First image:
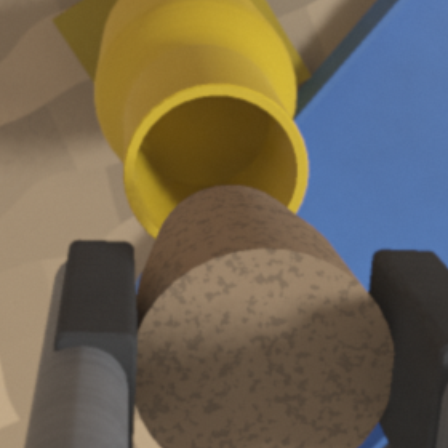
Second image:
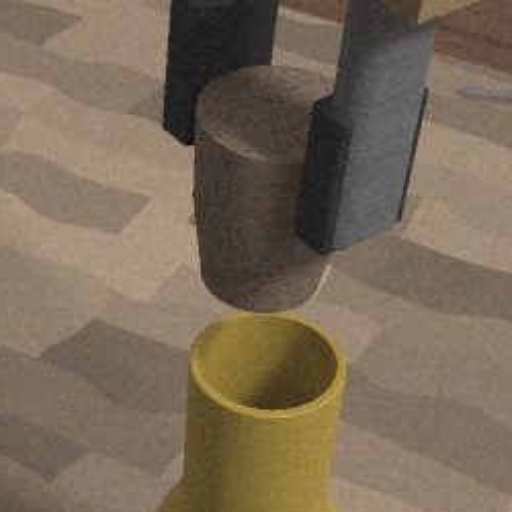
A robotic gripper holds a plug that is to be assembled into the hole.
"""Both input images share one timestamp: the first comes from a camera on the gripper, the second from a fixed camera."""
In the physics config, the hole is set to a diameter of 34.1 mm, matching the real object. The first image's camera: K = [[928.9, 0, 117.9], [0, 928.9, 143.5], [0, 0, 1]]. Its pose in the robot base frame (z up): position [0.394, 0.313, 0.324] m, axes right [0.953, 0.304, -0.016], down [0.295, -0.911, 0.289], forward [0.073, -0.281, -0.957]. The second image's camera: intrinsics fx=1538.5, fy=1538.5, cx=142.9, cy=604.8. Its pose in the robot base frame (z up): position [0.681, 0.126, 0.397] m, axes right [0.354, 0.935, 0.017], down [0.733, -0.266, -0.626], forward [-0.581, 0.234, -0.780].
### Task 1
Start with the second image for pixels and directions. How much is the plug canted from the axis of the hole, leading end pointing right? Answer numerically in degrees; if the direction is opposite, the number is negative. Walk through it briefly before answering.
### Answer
Leading end at (259, 274)
30 mm back along its center line: (275, 162)
If it were straight, that would be at (270, 163)
The difference has a component of 4.5 px right
At about 4.7 px/mm, that's 4.5 / 4.7 = 1.0 mm
Its back end leans asin(1.0 / 30) = 2° that way, so its leading end points left
So: -2
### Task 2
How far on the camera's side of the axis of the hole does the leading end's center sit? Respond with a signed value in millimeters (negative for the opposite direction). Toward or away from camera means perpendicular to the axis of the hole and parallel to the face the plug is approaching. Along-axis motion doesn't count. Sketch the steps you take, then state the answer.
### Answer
The second image: leading end at (259, 274), hole at (267, 361)
The first image: leading end at (228, 256), hole at (215, 174)
Let g be the gap along the axis, d the offset away from the second image's camera, and s the offset to the right in the second image
s ≈ -3.9 mm
In the second image it looks 19.2 mm out along the axis: 0.74 g + 0.67 d = 19.2
In the first image it looks 14.9 mm out along the axis: 0.33 g - 0.82 d - 0.46 s = 14.9
Solving: g = 29.6 mm, d = -4.1 mm
So: 4.1
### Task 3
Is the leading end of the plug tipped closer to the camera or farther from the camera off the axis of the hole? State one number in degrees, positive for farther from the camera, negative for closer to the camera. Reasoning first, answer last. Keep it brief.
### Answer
If it were straight, the plug would be seen about 51° from end-on
It's seen about 52° from end-on
Its back end leans 52 - 51 = 1° farther from the camera, so its leading end points closer to the camera
So: -1
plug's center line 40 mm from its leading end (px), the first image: (260, 365)
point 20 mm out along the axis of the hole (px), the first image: (224, 208)
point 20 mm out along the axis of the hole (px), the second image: (274, 297)
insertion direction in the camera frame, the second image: [-0.02, 0.63, 0.78]
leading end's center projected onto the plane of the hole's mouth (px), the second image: (250, 370)
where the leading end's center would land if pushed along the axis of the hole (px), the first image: (214, 199)
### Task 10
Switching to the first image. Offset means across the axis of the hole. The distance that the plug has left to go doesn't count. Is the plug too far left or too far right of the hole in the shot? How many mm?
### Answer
Left, 1.4 mm
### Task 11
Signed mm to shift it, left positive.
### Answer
-1.4 mm
